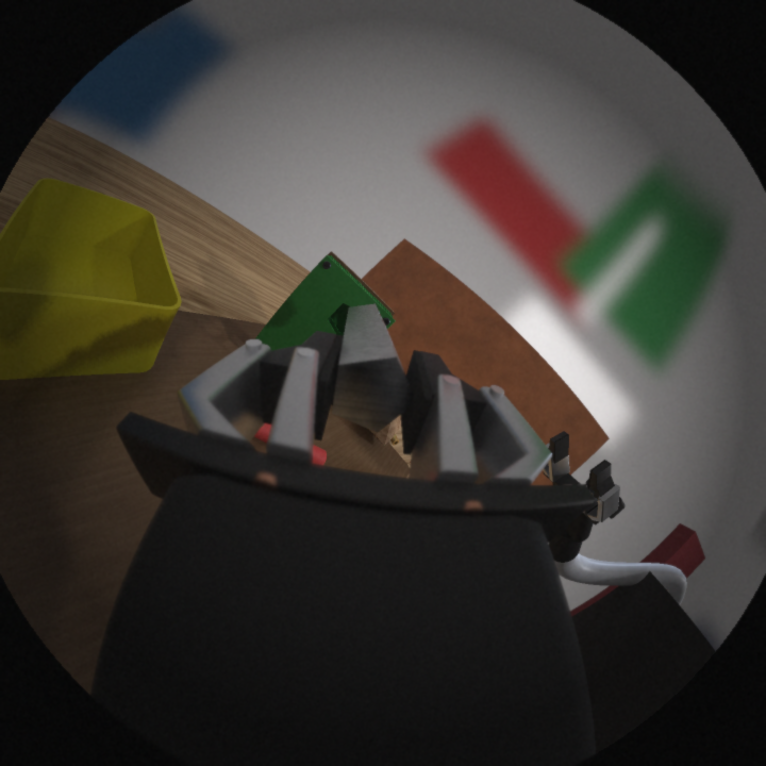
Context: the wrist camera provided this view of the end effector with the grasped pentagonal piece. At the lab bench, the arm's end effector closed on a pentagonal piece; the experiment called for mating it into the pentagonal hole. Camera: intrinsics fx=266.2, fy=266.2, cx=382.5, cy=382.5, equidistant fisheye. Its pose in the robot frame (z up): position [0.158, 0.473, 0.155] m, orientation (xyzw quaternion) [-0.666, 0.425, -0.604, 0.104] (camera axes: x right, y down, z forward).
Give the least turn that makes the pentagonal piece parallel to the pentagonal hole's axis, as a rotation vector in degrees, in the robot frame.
[0, 0, 0]

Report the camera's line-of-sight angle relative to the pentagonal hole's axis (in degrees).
13°

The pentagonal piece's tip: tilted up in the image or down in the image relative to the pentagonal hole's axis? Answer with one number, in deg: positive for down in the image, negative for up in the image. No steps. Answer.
0

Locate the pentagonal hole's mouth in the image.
[346, 321]

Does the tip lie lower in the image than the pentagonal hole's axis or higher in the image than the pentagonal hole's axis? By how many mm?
higher, 7.4 mm

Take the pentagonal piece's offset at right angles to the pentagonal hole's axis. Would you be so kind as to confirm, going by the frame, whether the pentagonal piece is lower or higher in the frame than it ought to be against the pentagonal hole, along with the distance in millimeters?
Higher, 7.4 mm

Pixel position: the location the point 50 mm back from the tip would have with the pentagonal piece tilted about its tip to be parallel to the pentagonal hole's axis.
[367, 349]

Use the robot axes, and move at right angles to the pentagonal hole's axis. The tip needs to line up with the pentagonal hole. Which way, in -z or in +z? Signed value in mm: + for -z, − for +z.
14.2

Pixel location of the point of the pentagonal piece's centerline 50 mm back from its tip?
[367, 349]

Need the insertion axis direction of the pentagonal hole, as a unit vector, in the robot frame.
[1.00, 0.00, 0.00]

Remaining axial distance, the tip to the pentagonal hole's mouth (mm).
Unclear from nearly end-on: roughly 27 to 48 mm. A look from the side would settle it.

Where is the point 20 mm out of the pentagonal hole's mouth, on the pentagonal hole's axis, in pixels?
[345, 328]

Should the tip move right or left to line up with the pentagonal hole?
left

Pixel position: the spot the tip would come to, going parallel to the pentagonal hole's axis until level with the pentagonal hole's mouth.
[363, 311]

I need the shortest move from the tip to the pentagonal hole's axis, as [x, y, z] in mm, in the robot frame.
[0.0, 3.4, -14.2]

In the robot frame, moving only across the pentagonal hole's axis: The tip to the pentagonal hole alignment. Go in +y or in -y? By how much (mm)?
+y, 3.4 mm

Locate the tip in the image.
[364, 323]

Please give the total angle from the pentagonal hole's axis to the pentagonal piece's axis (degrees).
0°
